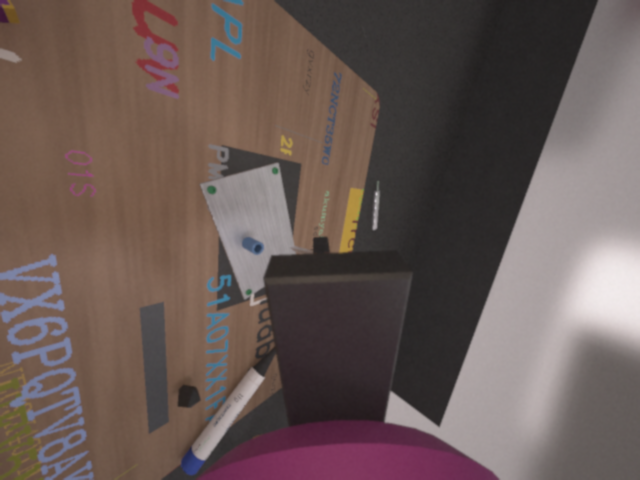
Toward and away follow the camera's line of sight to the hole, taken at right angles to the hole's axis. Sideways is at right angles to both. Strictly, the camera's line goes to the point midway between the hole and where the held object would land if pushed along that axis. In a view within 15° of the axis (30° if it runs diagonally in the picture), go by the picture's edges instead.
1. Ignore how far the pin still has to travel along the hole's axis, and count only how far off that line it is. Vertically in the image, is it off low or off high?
High
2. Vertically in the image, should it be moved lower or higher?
Lower
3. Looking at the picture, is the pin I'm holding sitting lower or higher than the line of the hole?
higher
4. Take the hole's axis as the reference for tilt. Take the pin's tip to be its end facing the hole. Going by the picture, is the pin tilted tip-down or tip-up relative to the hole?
tip-down
